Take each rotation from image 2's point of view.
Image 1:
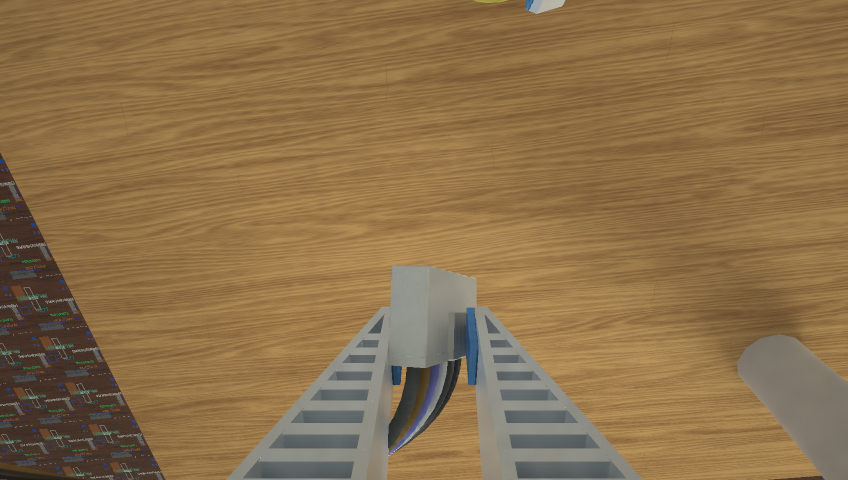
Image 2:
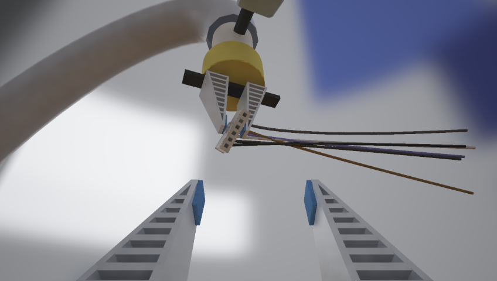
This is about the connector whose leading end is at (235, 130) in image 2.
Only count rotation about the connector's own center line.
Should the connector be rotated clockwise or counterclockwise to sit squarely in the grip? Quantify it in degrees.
20 degrees counterclockwise
